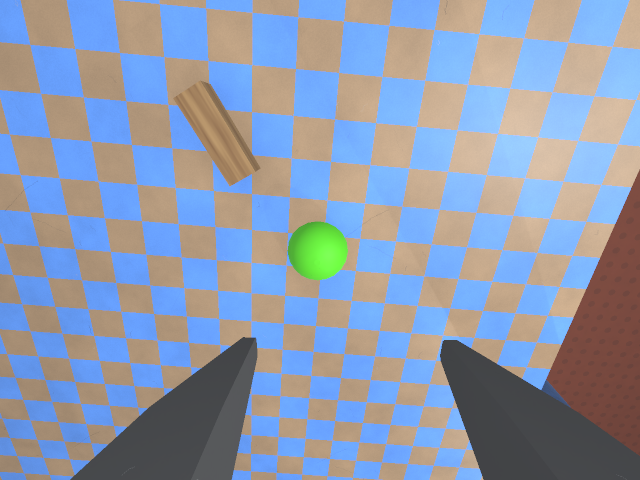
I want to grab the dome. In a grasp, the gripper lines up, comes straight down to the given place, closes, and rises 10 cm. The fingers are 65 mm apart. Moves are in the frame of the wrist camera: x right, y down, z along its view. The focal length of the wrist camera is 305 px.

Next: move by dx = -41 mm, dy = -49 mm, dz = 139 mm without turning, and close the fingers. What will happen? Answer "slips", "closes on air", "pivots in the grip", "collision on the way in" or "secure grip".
collision on the way in

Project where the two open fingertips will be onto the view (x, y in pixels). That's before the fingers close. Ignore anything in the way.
(242, 225) and (322, 226)

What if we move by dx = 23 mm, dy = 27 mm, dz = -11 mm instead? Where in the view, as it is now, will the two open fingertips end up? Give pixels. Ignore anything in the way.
(321, 442) and (526, 445)

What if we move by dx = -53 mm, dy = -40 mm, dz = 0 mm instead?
(106, 233) and (290, 235)

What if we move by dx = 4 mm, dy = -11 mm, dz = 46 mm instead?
(284, 292) and (413, 293)

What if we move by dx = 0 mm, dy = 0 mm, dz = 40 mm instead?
(274, 317) and (408, 319)
